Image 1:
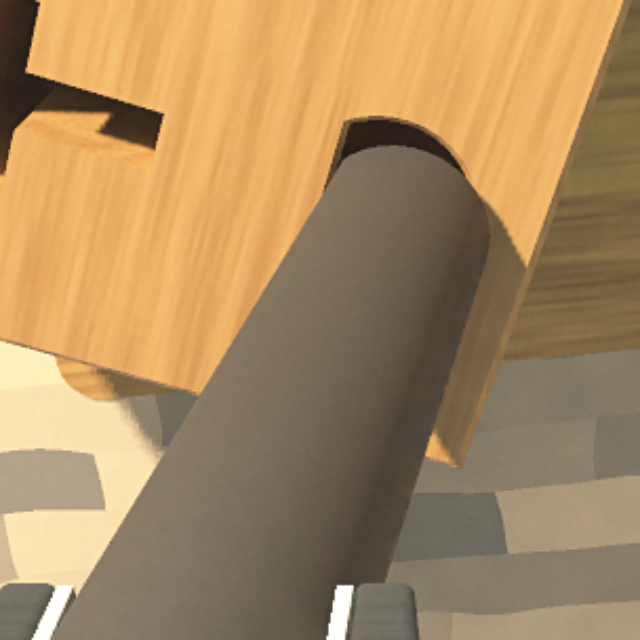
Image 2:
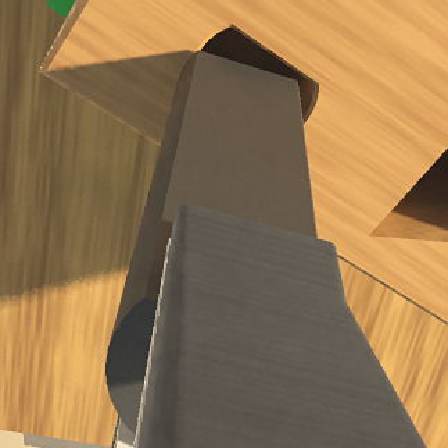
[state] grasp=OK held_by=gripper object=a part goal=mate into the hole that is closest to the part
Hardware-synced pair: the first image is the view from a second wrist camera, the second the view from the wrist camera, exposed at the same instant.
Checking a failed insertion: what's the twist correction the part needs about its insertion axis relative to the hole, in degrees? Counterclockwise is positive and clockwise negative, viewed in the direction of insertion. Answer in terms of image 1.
-18°

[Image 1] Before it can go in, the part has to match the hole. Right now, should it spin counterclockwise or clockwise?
clockwise

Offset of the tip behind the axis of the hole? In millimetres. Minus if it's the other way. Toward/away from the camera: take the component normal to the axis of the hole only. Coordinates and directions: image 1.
2.0

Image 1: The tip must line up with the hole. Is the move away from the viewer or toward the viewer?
toward

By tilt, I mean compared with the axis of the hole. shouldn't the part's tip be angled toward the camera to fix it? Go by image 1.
no

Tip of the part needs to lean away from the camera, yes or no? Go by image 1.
Yes

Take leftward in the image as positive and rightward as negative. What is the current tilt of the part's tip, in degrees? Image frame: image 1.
-6°
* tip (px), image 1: (398, 231)
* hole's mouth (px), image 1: (379, 209)
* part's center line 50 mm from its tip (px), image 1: (327, 386)
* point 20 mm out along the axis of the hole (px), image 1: (368, 259)
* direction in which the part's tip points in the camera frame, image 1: [0.12, -0.40, 0.91]
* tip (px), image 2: (237, 99)
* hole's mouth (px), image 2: (252, 85)
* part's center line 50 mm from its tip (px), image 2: (232, 175)
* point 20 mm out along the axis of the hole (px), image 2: (250, 121)
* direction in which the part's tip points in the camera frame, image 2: [0.00, -0.48, 0.88]
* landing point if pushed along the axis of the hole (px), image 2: (238, 94)
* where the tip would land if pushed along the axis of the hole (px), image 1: (400, 225)
